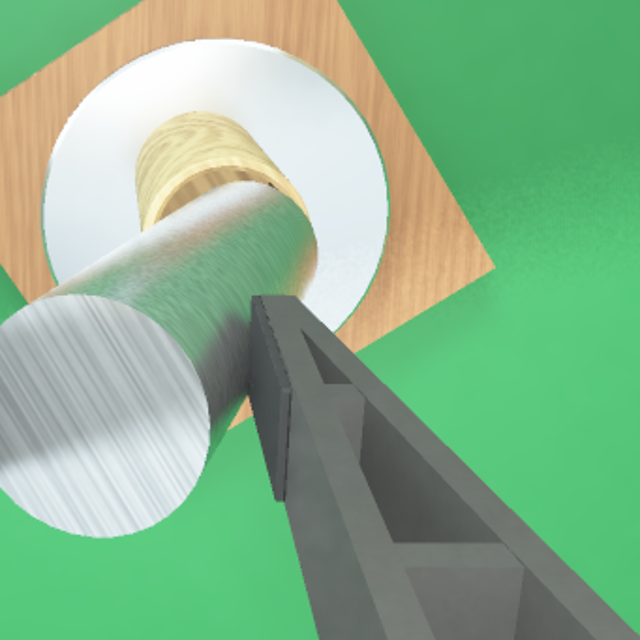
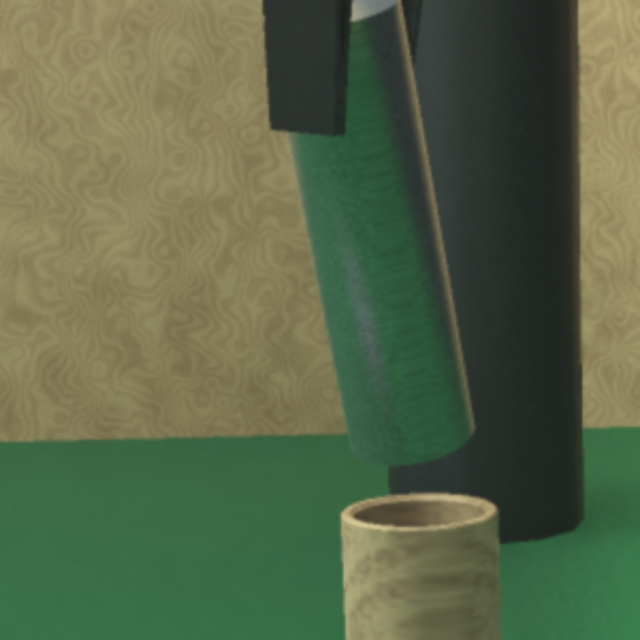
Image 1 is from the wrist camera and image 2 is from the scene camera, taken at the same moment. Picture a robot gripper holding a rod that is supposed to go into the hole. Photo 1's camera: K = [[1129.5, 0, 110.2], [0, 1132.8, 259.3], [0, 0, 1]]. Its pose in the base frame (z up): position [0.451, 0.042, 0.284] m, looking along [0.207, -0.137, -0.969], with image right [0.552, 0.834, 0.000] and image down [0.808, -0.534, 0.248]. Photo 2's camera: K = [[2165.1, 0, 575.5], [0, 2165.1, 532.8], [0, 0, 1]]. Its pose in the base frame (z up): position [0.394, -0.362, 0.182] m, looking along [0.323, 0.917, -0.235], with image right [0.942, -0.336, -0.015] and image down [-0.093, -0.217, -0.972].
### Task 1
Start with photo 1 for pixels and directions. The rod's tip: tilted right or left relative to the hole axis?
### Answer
right
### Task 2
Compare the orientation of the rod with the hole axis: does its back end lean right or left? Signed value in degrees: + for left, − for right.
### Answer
17
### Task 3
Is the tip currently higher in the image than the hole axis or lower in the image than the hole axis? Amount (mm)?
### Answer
higher, 1 mm
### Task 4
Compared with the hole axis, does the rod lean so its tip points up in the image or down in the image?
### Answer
down
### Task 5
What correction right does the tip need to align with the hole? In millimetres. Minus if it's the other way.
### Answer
-1
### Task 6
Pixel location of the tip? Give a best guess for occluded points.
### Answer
[244, 254]
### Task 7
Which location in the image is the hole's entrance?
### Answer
[227, 241]
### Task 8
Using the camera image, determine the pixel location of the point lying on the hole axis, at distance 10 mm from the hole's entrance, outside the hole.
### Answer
[233, 255]
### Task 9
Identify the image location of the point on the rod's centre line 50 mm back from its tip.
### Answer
[172, 328]
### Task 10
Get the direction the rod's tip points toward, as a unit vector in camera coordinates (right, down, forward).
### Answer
[0.29, -0.19, 0.94]
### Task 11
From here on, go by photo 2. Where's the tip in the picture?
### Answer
[412, 435]
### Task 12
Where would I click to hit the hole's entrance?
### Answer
[419, 510]
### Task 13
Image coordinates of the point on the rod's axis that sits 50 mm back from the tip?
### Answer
[366, 192]
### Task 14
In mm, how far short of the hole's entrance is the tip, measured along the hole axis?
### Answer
14 mm
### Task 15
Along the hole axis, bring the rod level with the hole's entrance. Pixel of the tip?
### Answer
[414, 508]
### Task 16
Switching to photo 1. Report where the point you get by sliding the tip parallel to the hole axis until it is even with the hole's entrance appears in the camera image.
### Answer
[235, 234]
